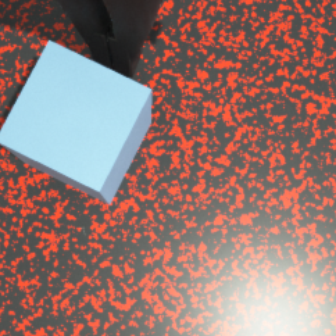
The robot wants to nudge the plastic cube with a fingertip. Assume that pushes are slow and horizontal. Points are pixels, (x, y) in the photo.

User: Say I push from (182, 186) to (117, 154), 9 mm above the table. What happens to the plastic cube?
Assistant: It slides along with almost no turn.
